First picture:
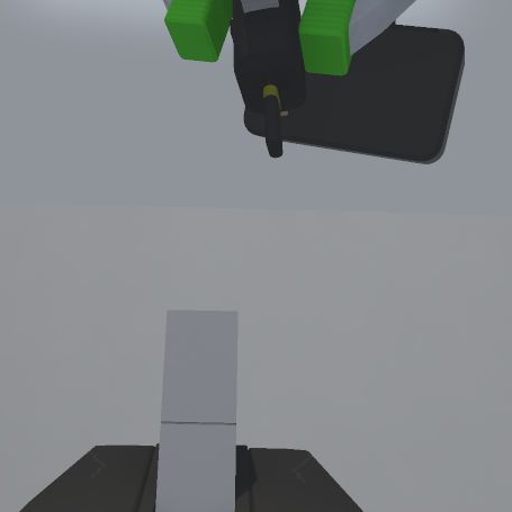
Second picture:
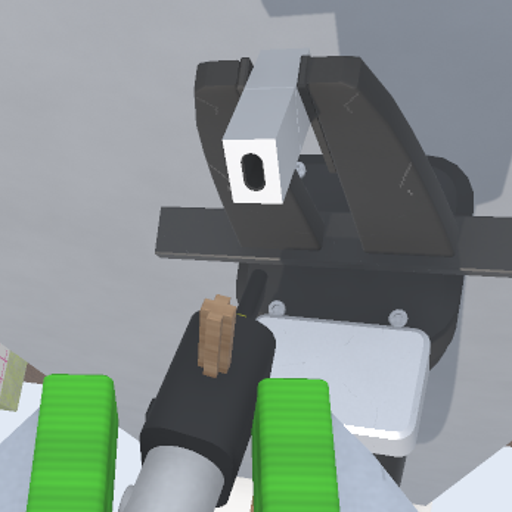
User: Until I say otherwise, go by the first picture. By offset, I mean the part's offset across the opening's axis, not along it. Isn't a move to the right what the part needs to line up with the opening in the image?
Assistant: No

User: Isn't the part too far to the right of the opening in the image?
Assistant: Yes

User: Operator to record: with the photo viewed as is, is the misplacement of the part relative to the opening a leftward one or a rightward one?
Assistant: Rightward

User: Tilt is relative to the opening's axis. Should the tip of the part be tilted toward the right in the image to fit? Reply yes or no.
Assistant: no

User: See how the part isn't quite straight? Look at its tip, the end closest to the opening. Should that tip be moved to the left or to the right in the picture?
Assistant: Left

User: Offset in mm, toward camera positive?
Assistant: -6.7 mm

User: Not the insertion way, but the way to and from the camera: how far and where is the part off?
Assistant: 6.7 mm too far from the camera
